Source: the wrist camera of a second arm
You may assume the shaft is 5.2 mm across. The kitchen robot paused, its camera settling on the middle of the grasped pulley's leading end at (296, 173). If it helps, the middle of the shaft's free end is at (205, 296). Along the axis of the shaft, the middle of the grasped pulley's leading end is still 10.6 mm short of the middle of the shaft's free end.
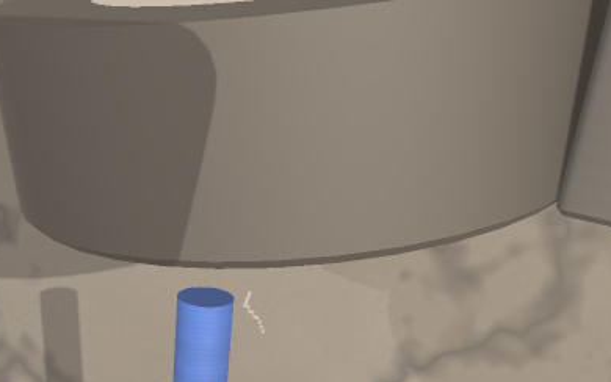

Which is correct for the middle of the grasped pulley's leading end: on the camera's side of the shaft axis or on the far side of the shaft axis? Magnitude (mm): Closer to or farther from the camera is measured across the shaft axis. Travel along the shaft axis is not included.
4.5 mm to the far side
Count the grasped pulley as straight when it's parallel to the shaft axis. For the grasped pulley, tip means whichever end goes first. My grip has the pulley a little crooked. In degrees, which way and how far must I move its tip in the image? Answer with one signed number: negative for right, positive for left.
9.3°
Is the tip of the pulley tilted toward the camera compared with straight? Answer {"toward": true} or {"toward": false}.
{"toward": false}
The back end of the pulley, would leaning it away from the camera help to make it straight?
Yes
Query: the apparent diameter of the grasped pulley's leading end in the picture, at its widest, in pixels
572
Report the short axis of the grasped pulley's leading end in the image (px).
156
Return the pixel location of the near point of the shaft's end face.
(203, 307)
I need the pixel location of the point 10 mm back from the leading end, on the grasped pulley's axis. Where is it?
(290, 52)
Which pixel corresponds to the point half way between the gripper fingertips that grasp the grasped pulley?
(292, 142)
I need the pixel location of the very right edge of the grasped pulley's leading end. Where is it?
(582, 148)
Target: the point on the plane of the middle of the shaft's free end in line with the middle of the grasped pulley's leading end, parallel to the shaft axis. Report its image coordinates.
(284, 286)
